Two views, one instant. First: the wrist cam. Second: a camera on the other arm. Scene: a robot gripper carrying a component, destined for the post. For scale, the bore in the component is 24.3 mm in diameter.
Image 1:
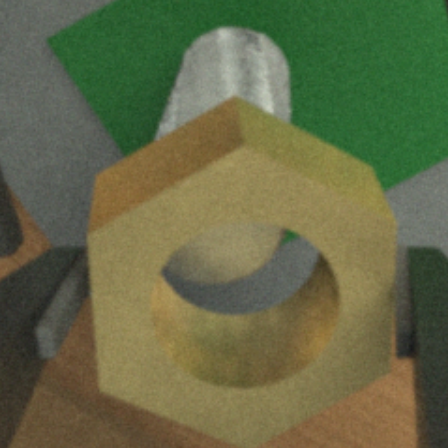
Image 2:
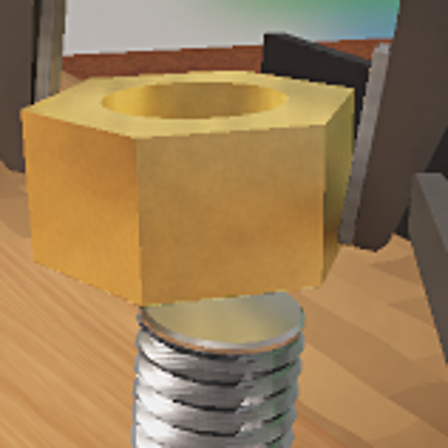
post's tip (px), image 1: (211, 217)
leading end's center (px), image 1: (237, 241)
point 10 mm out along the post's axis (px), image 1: (206, 244)
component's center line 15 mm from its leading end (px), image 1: (244, 288)
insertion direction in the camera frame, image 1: [-0.06, -0.40, 0.91]
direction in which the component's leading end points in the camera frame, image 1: [-0.16, -0.41, 0.90]
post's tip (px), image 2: (223, 305)
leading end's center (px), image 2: (197, 246)
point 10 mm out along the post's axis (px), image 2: (228, 238)
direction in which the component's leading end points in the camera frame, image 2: [0.01, 0.95, 0.32]
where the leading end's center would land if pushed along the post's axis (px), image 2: (193, 299)
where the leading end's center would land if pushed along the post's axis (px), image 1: (239, 220)
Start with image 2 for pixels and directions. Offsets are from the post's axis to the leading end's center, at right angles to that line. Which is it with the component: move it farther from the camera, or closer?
Move it closer to the camera, 1 mm.
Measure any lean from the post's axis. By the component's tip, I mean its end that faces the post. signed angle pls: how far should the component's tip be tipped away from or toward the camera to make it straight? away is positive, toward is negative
+2.4°
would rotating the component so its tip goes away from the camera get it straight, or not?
yes
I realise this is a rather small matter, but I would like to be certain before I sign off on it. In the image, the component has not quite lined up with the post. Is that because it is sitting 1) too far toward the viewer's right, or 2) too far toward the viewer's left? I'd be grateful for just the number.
2
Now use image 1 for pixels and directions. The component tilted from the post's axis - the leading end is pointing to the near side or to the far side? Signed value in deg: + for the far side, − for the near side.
-0.1
